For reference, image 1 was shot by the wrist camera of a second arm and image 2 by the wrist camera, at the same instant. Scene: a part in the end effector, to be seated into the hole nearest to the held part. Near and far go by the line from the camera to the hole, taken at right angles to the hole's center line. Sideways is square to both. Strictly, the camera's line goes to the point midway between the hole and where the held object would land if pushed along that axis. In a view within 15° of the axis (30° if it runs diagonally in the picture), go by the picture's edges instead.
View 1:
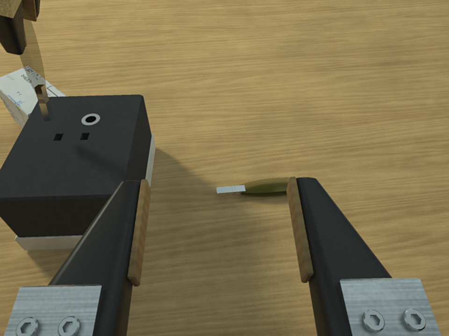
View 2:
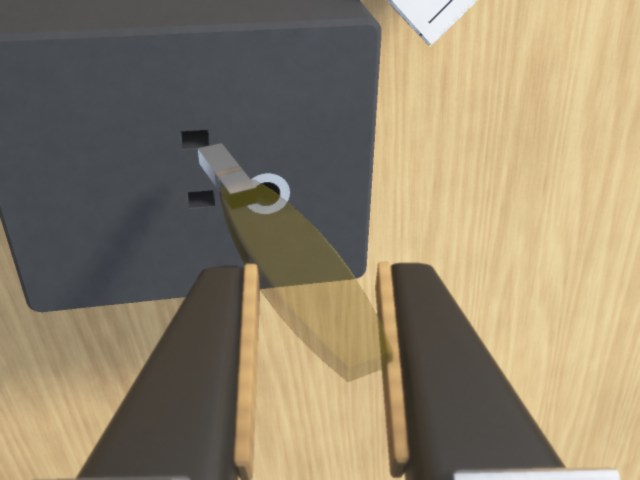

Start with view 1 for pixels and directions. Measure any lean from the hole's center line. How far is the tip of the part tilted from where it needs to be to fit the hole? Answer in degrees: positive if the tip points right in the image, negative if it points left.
-9°
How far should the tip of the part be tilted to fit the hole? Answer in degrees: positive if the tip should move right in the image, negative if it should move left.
+9°
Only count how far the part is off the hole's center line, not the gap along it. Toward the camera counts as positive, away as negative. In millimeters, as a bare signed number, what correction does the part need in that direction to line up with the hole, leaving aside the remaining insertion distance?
3.2
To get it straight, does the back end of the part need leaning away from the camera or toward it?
Toward the camera
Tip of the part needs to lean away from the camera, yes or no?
Yes
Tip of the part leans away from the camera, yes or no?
No
